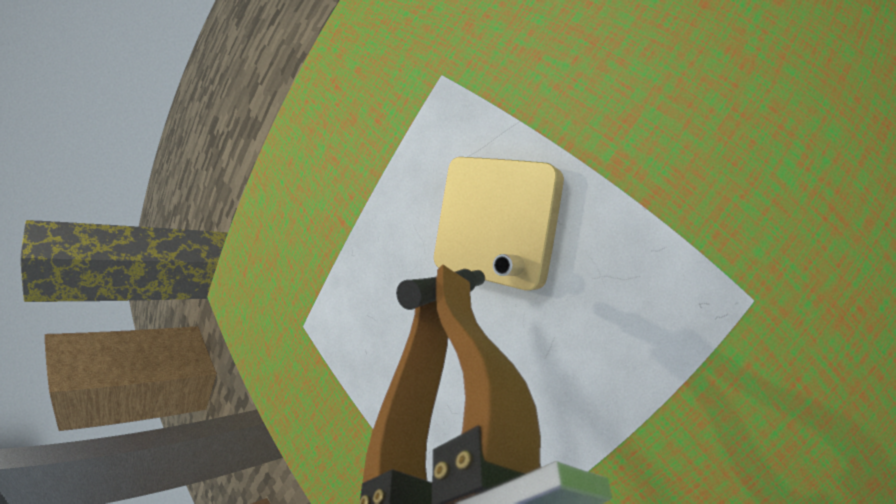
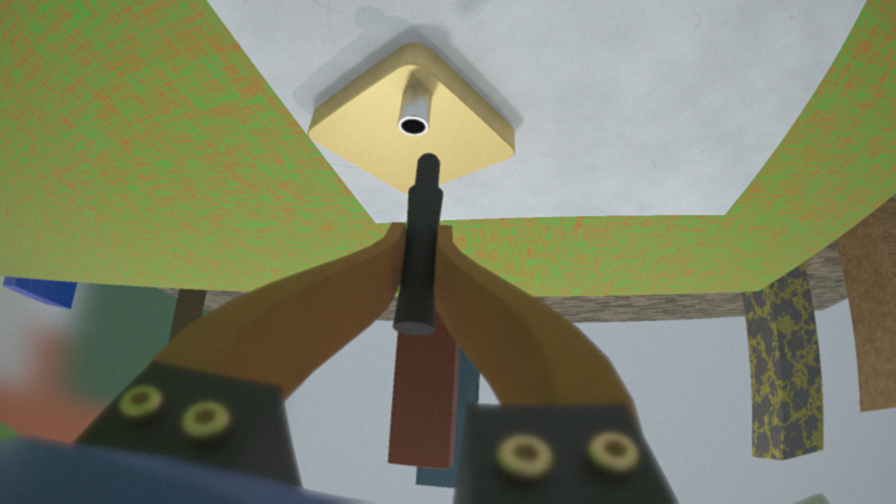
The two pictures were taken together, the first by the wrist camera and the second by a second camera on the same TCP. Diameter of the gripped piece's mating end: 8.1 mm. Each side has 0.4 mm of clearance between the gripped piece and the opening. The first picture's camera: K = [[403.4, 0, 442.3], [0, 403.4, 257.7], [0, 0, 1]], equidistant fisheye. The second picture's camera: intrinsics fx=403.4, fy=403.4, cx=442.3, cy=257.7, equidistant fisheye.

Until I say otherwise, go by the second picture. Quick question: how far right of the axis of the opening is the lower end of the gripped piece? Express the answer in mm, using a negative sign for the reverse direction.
+7.0
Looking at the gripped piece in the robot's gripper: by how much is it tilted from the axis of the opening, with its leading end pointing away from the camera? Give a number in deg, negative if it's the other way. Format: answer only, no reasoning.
+7
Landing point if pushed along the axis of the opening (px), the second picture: (432, 123)
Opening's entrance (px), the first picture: (501, 265)
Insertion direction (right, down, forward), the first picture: [0.58, 0.02, 0.81]
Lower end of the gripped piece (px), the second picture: (429, 158)
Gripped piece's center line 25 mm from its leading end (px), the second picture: (423, 218)
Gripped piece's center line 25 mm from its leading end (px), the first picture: (455, 283)
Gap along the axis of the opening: 16.2 mm
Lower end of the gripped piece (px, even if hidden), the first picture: (479, 277)
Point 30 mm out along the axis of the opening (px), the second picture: (404, 194)
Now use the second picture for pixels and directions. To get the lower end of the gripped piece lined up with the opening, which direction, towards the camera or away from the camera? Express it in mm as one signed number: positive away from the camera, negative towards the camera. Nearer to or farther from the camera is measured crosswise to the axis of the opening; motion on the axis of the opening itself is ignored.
+3.0
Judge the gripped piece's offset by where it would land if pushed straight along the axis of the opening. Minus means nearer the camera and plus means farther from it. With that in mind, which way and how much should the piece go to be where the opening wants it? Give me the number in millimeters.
+3.0 mm
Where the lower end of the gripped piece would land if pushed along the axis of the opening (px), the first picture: (494, 276)
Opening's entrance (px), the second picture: (413, 126)
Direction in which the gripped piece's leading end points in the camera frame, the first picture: [0.52, -0.07, 0.85]
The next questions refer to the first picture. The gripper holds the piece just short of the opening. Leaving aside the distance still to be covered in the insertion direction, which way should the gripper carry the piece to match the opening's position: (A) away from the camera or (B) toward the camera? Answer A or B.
B
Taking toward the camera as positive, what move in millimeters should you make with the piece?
4.4 mm
